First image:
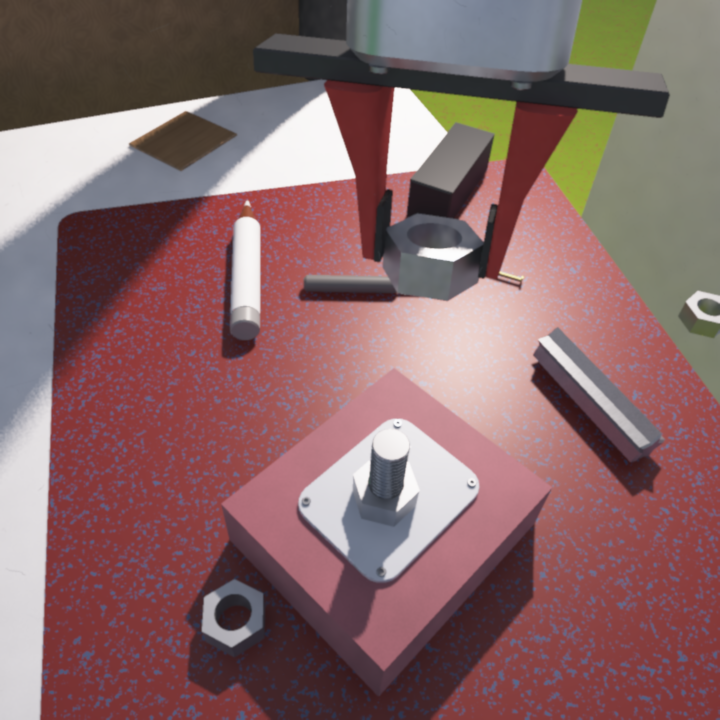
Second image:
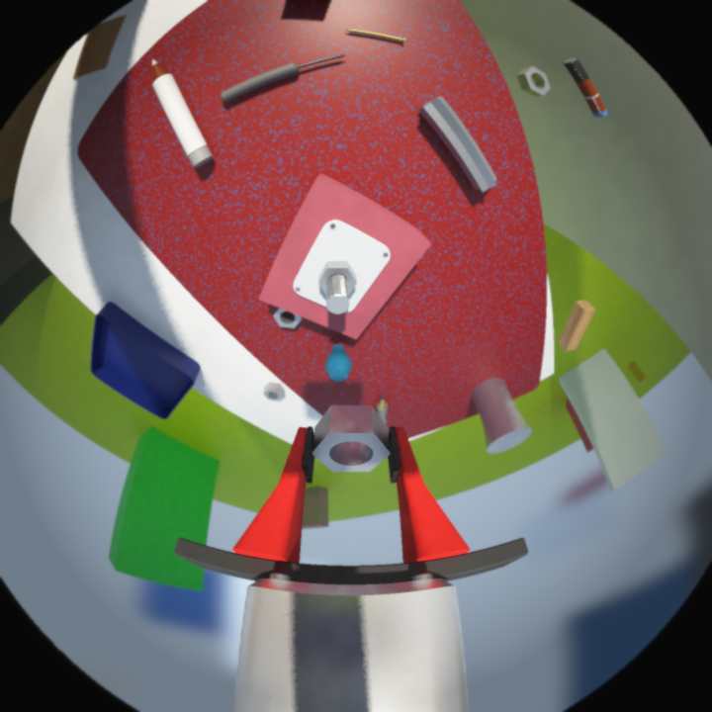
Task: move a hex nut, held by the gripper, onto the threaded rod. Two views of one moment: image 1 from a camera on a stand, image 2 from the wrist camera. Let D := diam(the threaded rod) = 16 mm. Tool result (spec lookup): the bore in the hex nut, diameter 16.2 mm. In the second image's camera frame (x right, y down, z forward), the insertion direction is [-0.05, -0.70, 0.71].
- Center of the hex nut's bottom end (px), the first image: (429, 275)
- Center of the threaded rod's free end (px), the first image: (391, 444)
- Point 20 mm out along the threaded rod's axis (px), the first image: (395, 414)
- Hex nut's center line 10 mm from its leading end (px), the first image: (433, 246)
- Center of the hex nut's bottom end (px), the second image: (351, 427)
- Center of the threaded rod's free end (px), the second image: (337, 305)
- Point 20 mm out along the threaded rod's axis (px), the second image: (337, 323)
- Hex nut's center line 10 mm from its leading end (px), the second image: (351, 446)
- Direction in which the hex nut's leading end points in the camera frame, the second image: [0.00, -0.55, 0.84]
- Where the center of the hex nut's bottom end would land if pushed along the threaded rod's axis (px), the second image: (344, 302)
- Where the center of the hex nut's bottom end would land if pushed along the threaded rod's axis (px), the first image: (403, 442)

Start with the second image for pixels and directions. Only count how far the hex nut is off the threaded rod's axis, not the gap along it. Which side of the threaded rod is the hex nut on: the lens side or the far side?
the lens side

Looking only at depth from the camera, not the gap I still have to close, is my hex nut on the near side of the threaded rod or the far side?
It's on the near side.

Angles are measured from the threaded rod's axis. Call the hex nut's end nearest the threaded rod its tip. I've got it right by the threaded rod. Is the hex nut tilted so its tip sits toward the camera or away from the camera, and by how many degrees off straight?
Tip away from the camera, 11.2°

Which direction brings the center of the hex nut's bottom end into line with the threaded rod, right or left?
Left

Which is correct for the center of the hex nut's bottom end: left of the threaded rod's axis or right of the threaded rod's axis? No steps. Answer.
Right

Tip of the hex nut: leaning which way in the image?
Right

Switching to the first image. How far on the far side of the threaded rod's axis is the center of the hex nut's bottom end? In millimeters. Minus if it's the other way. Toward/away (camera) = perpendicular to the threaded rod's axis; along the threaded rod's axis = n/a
1.6

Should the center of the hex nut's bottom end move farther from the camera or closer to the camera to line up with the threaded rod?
Closer
